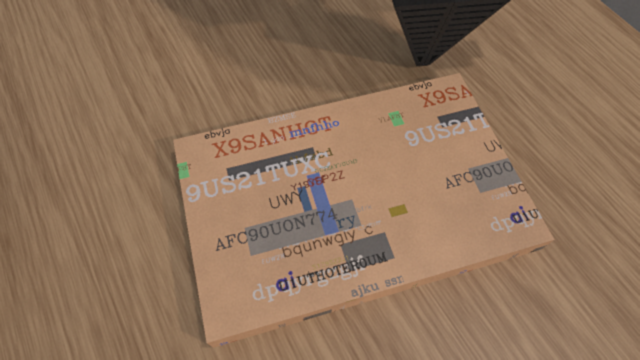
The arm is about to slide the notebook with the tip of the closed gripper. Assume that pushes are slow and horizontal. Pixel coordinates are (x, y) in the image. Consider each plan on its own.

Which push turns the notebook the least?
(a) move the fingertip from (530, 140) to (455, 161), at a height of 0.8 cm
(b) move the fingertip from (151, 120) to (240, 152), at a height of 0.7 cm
(a)

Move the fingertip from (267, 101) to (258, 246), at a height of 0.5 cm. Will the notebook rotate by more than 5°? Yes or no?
Yes

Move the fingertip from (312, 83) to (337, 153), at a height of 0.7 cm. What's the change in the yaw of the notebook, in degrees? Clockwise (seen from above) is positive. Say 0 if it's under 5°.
0

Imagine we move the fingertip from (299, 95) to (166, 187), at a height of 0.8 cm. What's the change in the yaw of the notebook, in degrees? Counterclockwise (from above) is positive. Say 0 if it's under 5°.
14

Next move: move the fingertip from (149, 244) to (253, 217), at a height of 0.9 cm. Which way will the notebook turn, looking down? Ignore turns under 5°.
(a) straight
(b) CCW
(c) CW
a
